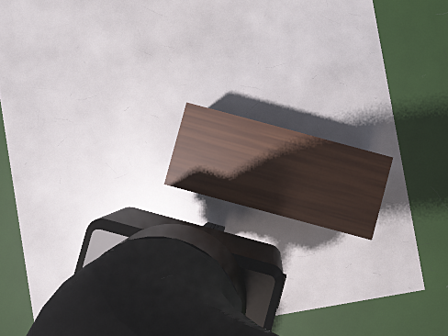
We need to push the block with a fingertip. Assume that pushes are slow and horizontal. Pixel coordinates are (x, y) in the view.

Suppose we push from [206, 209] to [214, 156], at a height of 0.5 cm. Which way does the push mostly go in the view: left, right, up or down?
up

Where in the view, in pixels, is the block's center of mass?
[277, 168]

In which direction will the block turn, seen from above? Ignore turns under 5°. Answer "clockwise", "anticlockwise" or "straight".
clockwise
